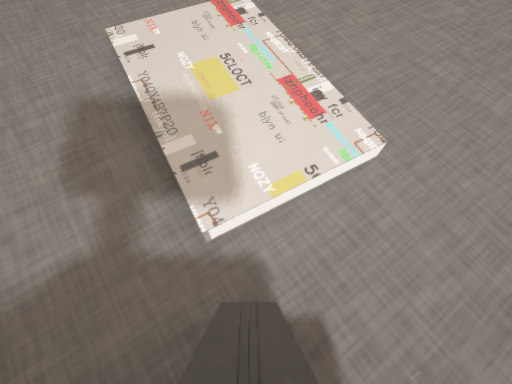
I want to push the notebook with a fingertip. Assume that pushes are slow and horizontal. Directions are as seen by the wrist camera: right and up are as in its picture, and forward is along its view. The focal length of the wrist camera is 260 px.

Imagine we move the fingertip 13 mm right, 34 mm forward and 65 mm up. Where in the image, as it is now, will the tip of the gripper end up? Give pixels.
[280, 133]

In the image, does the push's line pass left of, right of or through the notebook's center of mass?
Right of it

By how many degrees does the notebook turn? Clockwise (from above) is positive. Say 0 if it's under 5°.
-10
